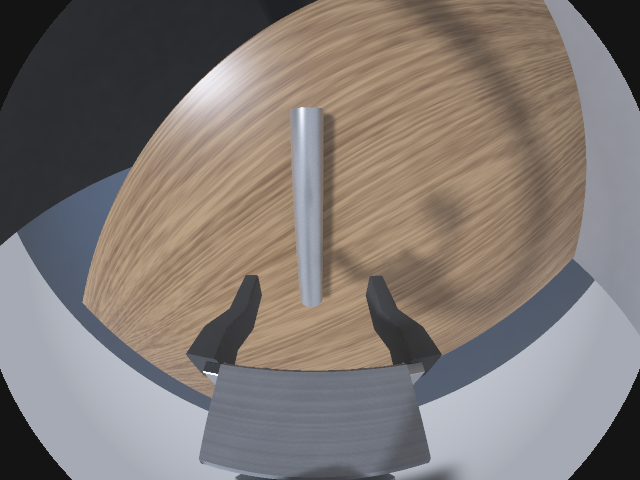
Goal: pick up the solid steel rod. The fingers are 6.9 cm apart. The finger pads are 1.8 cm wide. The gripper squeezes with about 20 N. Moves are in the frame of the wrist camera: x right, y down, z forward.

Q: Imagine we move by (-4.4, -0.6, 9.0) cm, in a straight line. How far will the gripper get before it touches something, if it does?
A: About 9.2 cm
